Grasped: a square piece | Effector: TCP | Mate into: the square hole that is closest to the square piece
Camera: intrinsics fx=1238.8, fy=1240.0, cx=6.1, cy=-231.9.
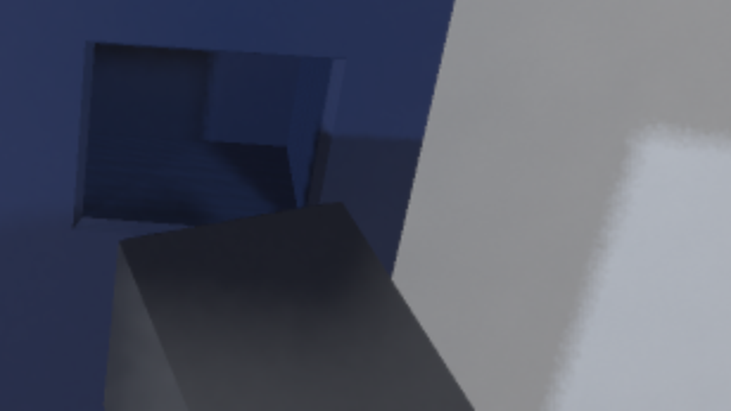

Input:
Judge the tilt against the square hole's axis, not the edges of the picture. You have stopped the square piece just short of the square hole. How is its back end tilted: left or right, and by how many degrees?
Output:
Right, 18°
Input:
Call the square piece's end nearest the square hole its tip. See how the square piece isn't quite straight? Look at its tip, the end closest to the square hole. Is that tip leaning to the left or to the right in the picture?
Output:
Left
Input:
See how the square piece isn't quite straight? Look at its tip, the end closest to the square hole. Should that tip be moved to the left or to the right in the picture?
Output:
Right
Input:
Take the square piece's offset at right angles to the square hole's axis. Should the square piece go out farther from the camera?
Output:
No
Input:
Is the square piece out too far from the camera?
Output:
Yes
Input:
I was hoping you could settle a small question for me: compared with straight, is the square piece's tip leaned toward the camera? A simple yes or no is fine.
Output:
Yes
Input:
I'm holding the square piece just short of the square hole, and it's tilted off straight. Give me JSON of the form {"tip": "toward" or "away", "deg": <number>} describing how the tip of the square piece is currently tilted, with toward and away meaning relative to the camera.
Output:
{"tip": "toward", "deg": 3}
